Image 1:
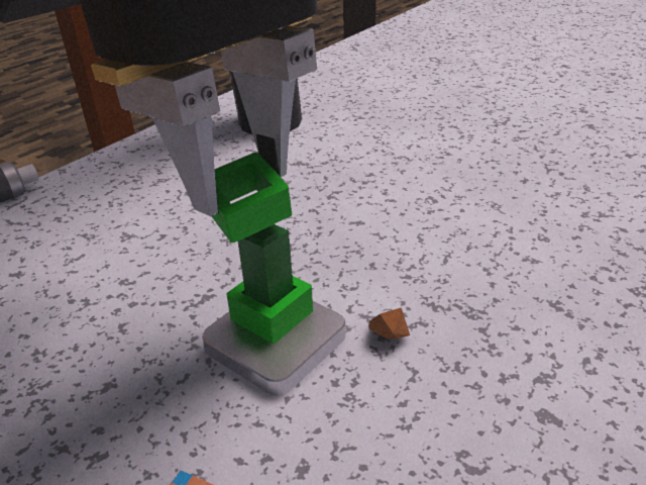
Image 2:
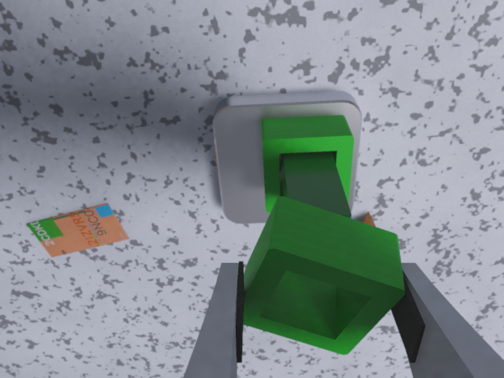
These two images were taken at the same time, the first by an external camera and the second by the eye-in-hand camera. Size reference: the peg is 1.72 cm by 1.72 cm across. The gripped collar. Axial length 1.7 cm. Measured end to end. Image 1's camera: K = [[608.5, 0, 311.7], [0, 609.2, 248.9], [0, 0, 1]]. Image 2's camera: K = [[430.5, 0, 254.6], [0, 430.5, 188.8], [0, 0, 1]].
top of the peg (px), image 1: (262, 229)
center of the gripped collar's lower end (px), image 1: (247, 210)
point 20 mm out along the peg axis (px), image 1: (258, 191)
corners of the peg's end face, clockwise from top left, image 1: (242, 231), (261, 218), (282, 227), (263, 240)
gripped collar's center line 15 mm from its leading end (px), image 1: (242, 185)
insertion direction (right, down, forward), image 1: [0.05, 0.81, 0.58]
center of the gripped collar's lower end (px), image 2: (315, 253)
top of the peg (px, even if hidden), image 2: (320, 243)
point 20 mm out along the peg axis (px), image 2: (331, 297)
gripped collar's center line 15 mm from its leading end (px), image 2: (312, 301)
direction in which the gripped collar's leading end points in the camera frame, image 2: [0.16, -0.64, 0.75]
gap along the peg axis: 9.8 mm
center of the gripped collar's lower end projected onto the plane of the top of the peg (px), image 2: (311, 229)
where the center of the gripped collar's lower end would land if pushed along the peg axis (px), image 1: (249, 228)
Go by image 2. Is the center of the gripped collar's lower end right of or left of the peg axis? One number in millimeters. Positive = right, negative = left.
-1.8
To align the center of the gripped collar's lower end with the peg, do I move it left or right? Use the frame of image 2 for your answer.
right
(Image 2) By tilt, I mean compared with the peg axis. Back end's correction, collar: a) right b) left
a
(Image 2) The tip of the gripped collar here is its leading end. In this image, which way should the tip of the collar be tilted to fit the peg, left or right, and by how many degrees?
Left, 10 degrees
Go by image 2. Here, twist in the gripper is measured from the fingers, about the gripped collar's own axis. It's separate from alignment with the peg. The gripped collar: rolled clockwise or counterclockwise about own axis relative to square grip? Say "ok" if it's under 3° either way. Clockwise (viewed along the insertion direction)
clockwise
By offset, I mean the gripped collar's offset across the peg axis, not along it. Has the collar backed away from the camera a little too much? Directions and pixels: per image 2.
No
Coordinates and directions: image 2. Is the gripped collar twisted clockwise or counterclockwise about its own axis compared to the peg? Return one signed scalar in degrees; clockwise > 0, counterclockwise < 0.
20
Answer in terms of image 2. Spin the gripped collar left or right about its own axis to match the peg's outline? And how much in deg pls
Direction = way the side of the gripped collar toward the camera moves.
left, 20°
